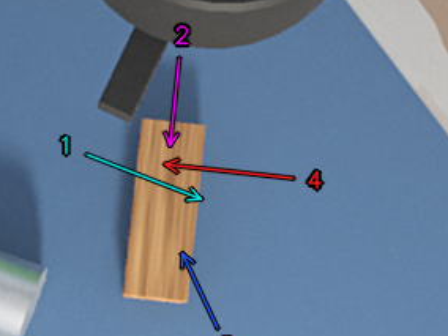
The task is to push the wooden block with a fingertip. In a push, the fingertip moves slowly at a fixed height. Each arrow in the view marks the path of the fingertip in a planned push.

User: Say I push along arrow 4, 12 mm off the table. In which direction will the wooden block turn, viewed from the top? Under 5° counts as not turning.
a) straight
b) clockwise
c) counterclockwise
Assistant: c
